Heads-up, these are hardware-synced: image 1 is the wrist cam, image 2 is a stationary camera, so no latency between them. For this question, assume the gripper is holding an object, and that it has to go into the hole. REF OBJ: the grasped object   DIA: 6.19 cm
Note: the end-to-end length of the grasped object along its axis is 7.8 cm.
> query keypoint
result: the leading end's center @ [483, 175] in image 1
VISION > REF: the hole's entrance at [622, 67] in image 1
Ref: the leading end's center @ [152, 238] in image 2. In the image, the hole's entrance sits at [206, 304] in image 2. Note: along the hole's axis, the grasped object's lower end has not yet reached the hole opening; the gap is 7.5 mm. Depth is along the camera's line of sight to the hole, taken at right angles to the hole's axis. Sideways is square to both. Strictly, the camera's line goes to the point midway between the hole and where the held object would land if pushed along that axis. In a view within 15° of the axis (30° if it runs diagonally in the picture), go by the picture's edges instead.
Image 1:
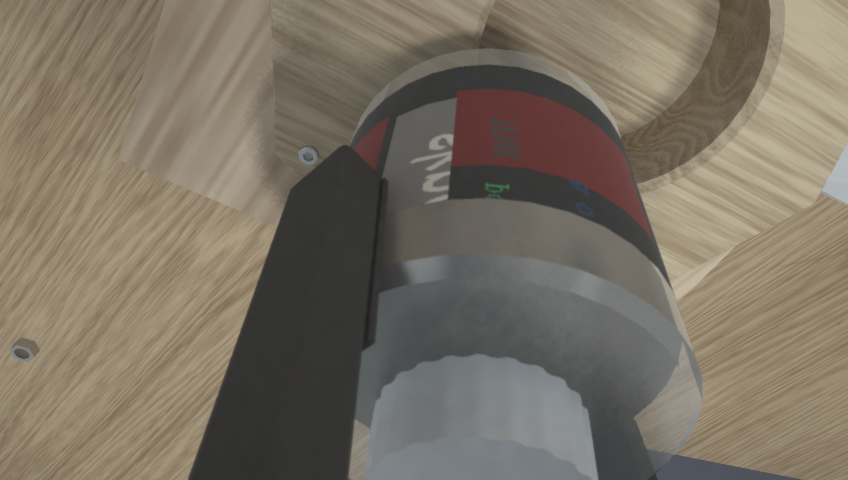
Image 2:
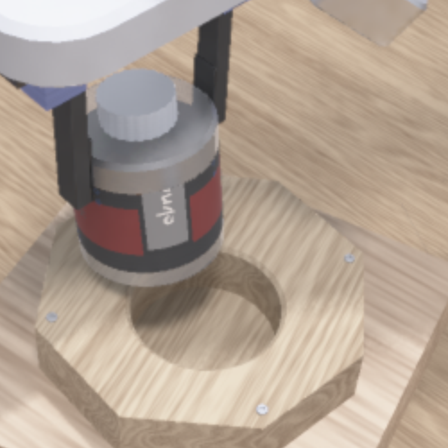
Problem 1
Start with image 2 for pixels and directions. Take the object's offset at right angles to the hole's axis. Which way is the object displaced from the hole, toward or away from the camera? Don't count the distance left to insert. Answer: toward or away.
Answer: away
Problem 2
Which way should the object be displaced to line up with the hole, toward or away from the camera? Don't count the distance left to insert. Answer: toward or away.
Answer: toward
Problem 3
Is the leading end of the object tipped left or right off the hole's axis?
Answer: right
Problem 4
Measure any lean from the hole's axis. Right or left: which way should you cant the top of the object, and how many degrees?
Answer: Right, 5 degrees
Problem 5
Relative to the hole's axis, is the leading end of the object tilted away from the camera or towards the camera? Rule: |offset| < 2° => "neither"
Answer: towards
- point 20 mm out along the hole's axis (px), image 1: [652, 101]
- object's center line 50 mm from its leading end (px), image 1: [480, 341]
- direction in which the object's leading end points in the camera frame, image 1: [0.09, -0.62, 0.78]
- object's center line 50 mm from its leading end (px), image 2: [142, 147]
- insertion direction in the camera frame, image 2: [-0.08, 0.64, 0.76]
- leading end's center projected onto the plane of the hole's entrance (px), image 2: [152, 250]
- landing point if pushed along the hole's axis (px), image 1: [480, 160]
